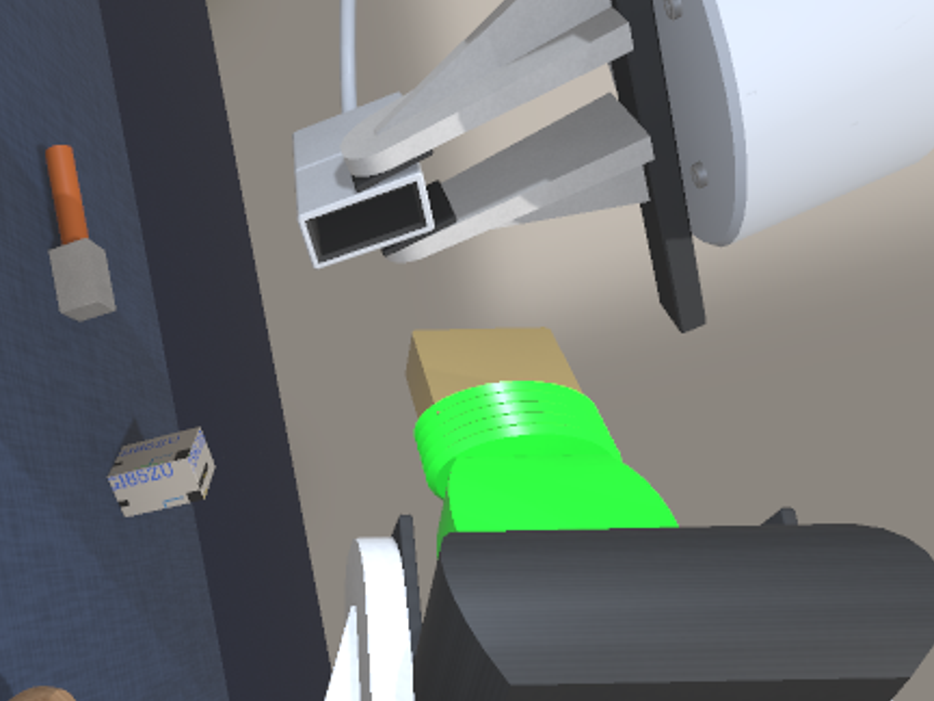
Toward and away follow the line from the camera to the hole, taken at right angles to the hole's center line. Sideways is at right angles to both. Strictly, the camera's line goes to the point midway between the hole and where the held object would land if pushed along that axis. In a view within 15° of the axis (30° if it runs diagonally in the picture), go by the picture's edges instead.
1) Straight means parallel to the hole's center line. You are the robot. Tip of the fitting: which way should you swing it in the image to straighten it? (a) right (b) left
a
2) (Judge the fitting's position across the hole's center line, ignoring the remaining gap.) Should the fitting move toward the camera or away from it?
away
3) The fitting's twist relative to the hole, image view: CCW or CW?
CW
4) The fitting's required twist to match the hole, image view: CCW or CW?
CCW
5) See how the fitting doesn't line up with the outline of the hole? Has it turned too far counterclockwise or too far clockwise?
clockwise
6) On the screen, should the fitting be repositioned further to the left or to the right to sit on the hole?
It should be repositioned further to the left.
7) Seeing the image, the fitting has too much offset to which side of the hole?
The right
